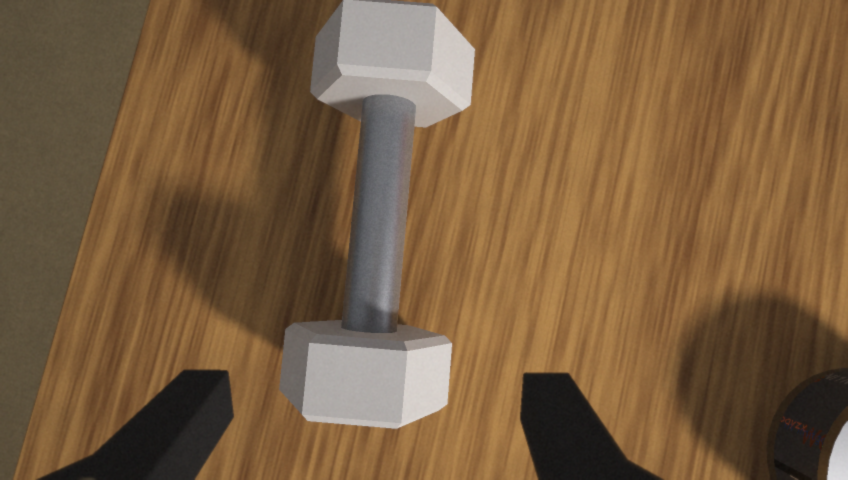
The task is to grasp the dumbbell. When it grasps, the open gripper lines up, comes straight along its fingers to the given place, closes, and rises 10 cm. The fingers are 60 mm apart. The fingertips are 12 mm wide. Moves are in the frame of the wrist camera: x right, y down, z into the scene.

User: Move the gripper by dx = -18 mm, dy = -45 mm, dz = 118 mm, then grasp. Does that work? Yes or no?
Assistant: Yes

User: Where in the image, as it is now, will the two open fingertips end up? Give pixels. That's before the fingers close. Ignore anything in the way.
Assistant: (297, 211) and (428, 212)

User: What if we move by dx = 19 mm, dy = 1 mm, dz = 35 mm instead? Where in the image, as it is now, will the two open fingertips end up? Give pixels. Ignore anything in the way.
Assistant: (349, 358) and (563, 359)

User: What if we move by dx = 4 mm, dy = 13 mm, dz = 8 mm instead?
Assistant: (265, 440) and (534, 442)

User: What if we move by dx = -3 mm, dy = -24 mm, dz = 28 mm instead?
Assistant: (263, 272) and (489, 273)

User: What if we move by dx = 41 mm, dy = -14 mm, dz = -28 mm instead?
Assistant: (432, 363) and (837, 366)

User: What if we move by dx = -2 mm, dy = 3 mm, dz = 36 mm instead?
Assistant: (276, 363) and (488, 365)

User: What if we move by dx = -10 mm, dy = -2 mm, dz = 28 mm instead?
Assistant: (237, 352) and (462, 354)

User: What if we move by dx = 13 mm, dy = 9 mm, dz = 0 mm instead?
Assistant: (292, 440) and (581, 442)

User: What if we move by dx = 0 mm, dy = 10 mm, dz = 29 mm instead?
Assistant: (275, 396) and (498, 398)
